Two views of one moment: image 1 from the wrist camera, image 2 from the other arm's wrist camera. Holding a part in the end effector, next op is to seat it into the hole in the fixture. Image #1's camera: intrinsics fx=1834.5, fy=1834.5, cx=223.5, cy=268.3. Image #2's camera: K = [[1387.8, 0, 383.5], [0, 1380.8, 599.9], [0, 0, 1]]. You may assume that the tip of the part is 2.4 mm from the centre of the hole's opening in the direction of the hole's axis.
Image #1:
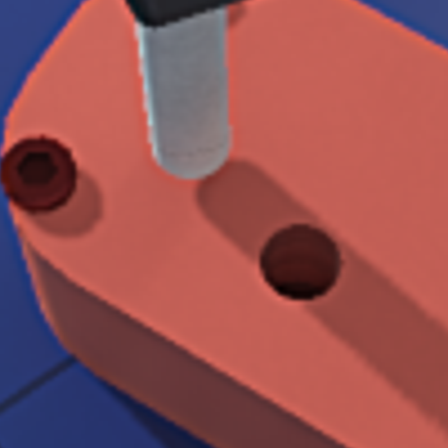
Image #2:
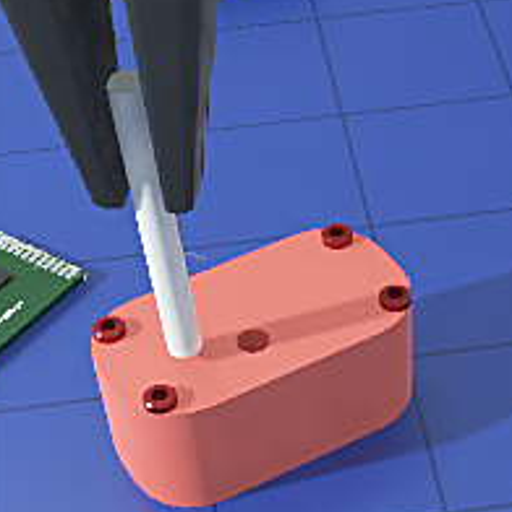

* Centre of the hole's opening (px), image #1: [300, 262]
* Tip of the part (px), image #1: [190, 143]
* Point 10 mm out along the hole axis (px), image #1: [305, 212]
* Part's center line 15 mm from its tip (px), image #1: [182, 45]
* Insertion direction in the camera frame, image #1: [0.01, 0.34, 0.94]
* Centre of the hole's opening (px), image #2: [253, 340]
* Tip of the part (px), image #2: [185, 345]
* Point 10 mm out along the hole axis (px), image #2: [247, 297]
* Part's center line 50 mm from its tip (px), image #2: [127, 87]
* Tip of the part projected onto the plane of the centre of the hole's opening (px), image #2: [186, 355]
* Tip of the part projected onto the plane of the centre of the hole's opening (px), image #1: [191, 156]
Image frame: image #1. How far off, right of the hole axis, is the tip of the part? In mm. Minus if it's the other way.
-8.3
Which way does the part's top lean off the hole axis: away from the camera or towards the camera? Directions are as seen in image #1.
Away
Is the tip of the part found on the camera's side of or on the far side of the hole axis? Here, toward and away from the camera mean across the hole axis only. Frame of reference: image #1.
Far side
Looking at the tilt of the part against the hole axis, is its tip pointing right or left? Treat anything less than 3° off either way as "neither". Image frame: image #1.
neither
